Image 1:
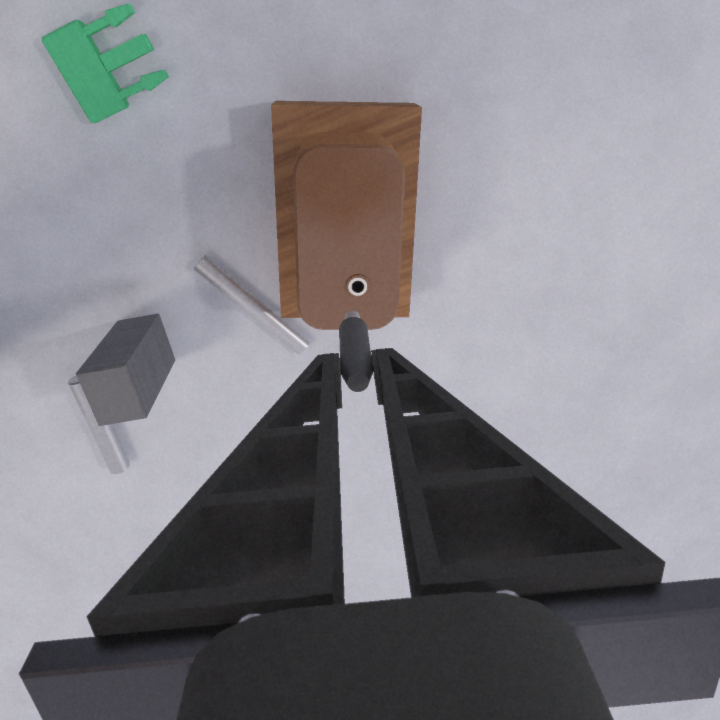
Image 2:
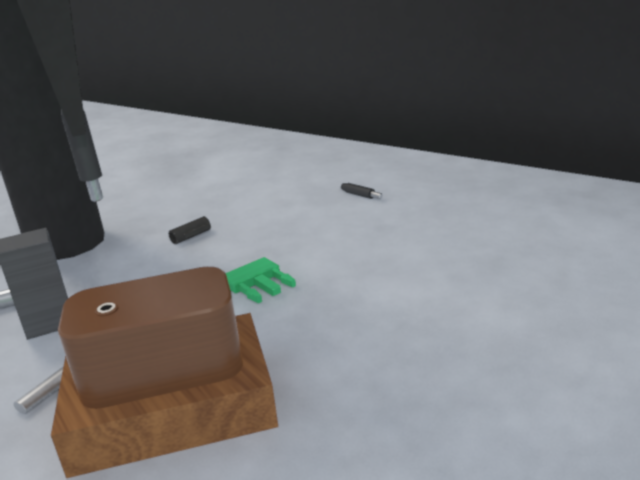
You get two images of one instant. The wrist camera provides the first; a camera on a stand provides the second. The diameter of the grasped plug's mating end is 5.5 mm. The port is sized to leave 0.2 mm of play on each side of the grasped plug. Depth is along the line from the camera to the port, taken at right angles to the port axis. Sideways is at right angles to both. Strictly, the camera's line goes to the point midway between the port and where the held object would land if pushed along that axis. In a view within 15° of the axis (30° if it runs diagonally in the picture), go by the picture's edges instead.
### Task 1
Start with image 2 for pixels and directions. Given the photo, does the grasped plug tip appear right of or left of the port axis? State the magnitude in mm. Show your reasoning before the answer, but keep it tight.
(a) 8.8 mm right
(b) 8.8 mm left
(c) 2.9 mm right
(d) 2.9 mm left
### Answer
Tip at [97, 200], port at [106, 307]
Gap along the axis ≈ 52.8 mm
Pushed straight in, it lands at [123, 299]
Its miss has a component of 19.0 px right
Scale that way ≈ 2.17 px/mm
Offset = 19.0 / 2.17 = 8.8 mm
So: a
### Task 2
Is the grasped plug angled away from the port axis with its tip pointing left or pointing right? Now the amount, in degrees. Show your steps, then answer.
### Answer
Tip at [97, 200]
20 mm back along its center line: [85, 157]
If it were straight, that would be at [86, 157]
The difference has a component of 1.0 px left
At about 2.4 px/mm, that's 1.0 / 2.4 = 0.4 mm
Its rear end leans asin(0.4 / 20) = 1° that way, so its tip points right
So: right, 1°
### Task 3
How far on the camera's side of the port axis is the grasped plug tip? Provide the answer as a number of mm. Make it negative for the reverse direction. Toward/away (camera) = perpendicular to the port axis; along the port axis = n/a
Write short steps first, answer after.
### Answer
Image 2: tip at [97, 200], port at [106, 307]
Image 1: tip at [352, 316], port at [357, 286]
Let g be the gap along the axis, d the offset away from image 2's camera, and s the offset to the right in image 2
s ≈ 8.7 mm
In image 2 it looks 47.8 mm out along the axis: 0.88 g + 0.48 d - 0.01 s = 47.8
In image 1 it looks -3.4 mm across the axis (right is positive): -1.0 d - 0.02 s = -3.4
Solving: g = 52.7 mm, d = 3.2 mm
So: -3.2
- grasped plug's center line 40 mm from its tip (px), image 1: [357, 371]
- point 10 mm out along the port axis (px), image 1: [358, 294]
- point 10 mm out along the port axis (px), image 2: [101, 289]
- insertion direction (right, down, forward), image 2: [0.09, 0.89, 0.44]
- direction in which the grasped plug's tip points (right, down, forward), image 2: [0.11, 0.89, 0.45]
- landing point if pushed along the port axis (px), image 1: [347, 269]
